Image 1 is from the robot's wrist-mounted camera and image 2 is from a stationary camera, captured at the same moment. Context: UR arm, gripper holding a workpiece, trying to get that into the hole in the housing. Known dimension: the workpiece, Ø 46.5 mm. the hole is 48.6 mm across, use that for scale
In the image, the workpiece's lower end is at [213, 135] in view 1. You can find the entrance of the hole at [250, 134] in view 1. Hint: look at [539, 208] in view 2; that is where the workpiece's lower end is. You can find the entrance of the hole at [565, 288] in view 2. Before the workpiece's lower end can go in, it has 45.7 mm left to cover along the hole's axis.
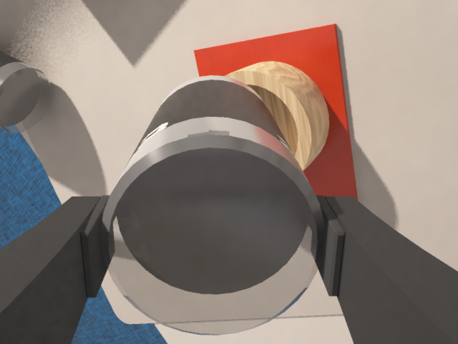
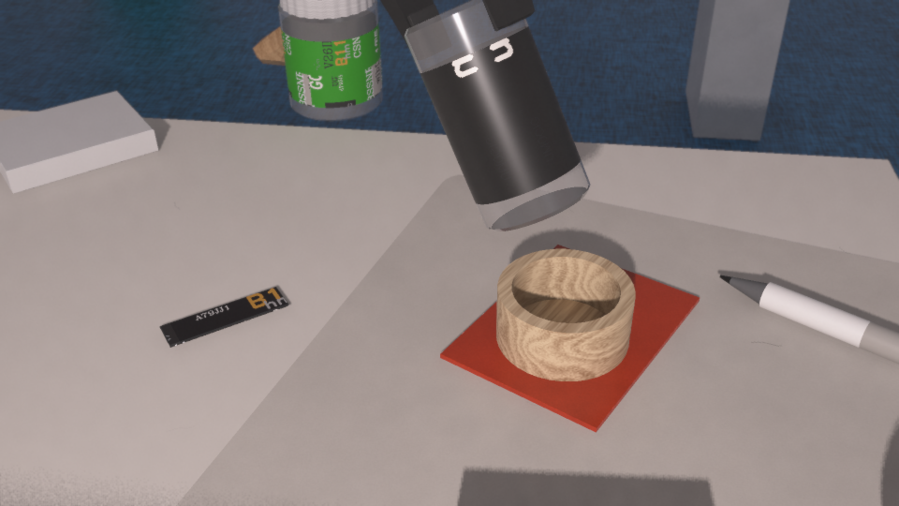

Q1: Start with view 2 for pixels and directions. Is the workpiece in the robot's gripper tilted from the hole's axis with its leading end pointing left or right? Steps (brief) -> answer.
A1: Leading end at [539, 208]
50 mm back along its center line: [492, 96]
If it were straight, that would be at [545, 98]
The difference has a component of 54.0 px left
At about 2.56 px/mm, that's 54.0 / 2.56 = 21.1 mm
Its back end leans asin(21.1 / 50) = 25° that way, so its leading end points right
=> right

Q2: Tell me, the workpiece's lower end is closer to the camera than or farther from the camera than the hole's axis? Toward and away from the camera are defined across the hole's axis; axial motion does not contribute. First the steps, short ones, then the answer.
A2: View 2: leading end at [539, 208], hole at [565, 288]
View 1: leading end at [213, 135], hole at [250, 134]
Let g be the gap along the axis, d the offset away from view 2's camera, and s the offset to the right in view 2
s ≈ -13.8 mm
In view 2 it looks 31.9 mm out along the axis: 0.79 g + 0.61 d + 0.01 s = 31.9
In view 1 it looks -7.5 mm across the axis (down is positive): 1.0 d + 0.03 s = -7.5
Solving: g = 46.0 mm, d = -7.1 mm
=> closer

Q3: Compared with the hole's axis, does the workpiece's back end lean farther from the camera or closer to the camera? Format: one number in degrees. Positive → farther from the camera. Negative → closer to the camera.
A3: +17

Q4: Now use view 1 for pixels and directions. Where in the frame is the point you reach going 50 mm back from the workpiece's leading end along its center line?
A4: [213, 181]

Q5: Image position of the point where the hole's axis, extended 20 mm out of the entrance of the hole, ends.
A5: [231, 146]

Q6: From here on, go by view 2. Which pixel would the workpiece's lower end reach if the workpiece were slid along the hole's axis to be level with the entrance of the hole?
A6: [534, 295]

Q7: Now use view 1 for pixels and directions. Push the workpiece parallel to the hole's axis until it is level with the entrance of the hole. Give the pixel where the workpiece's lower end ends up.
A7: [262, 107]

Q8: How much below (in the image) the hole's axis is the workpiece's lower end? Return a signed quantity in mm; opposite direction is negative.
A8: -14.3

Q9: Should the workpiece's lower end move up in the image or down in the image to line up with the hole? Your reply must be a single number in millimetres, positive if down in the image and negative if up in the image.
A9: +14.3
